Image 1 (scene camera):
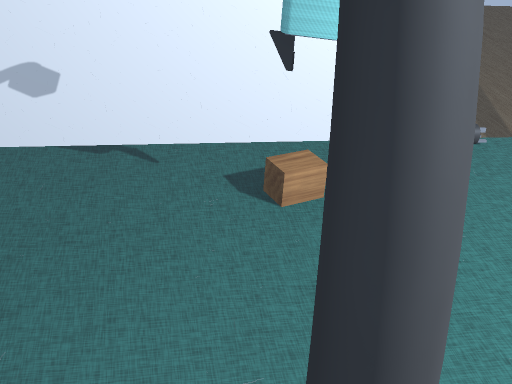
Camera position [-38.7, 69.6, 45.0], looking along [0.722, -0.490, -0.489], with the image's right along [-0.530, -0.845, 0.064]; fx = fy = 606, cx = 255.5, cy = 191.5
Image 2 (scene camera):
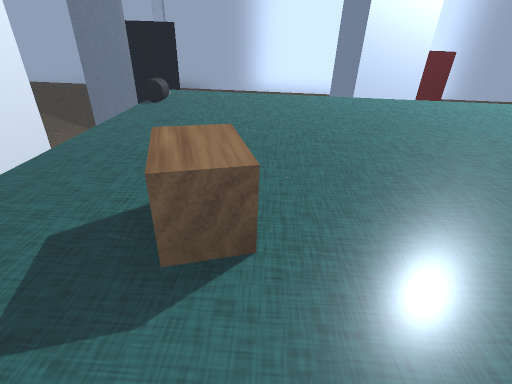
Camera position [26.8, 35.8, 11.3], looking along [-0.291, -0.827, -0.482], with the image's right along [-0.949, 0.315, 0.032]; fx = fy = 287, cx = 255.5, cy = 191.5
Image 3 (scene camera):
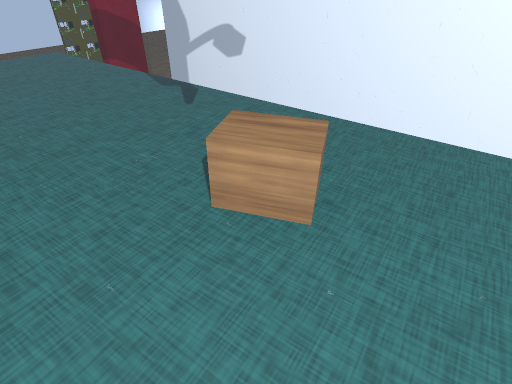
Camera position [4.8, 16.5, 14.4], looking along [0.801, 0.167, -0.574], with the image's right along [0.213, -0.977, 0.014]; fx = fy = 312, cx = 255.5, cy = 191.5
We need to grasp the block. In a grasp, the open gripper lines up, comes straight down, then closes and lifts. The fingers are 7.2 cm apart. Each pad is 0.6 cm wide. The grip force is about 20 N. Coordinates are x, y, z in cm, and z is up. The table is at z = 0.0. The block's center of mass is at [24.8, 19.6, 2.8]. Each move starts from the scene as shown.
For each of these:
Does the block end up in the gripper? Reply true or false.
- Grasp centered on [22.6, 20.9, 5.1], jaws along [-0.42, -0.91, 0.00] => false
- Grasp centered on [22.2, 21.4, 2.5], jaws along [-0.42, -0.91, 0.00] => false
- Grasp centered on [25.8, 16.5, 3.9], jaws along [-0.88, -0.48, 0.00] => false
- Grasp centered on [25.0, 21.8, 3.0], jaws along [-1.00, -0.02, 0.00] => true
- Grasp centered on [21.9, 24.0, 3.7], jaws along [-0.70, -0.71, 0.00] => false
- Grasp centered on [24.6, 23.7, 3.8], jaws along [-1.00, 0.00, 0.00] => false
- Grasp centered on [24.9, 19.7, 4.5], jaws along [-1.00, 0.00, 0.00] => true
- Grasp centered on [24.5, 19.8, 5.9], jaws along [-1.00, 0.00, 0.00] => false
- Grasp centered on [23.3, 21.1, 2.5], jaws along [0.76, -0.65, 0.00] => false
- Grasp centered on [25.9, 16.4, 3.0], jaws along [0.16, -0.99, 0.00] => false
